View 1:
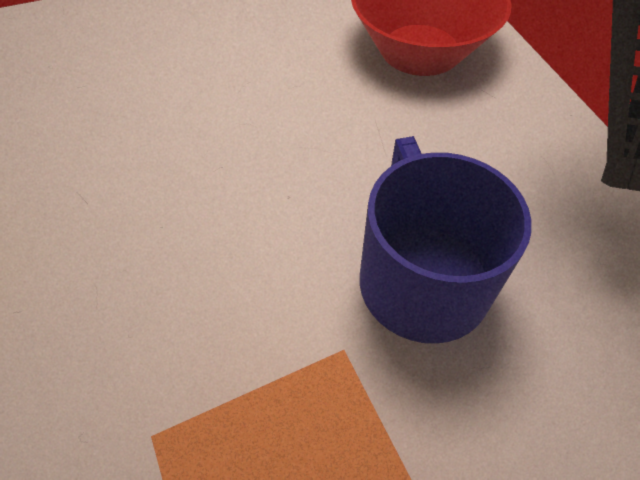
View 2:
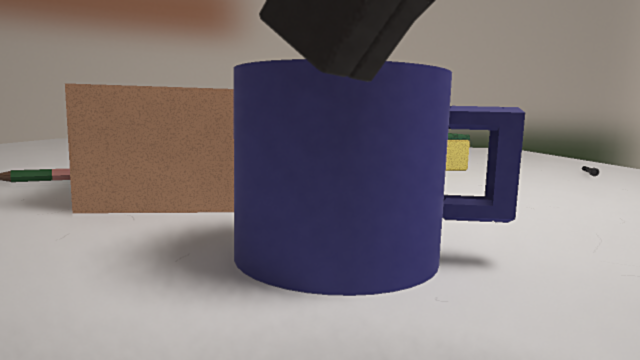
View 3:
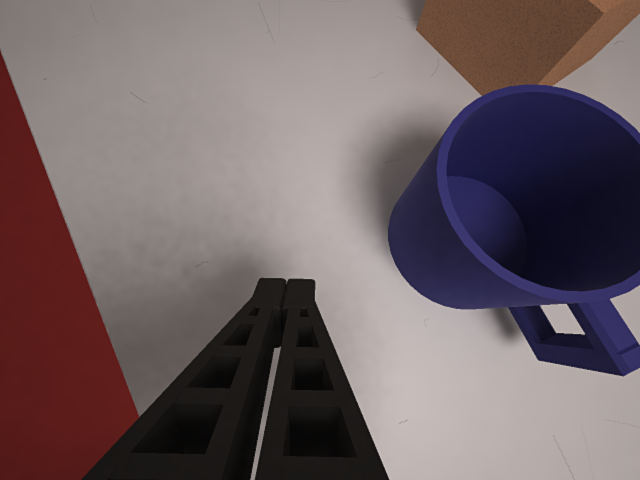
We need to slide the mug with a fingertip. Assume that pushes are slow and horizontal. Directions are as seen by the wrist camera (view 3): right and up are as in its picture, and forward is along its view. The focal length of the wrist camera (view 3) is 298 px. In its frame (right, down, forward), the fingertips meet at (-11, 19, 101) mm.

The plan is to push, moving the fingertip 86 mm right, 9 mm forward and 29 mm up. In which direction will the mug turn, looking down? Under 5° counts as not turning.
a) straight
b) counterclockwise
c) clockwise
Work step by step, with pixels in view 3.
The push goes from (287, 297) to (521, 214).
In view 3, it goes mostly right.
The center of mass is at (492, 231). Projected to the push's height, it's at (549, 203).
The push's line passes through the center of mass.
Pushing right, through the center of mass, slides it with almost no turn.
Answer: a
